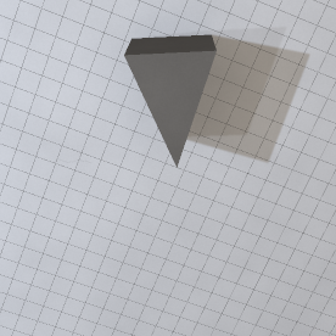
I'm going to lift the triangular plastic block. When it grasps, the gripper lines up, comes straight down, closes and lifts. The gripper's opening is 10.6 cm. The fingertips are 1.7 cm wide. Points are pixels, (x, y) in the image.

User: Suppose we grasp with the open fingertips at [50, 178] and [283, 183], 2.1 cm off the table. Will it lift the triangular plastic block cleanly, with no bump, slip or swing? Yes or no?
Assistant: No
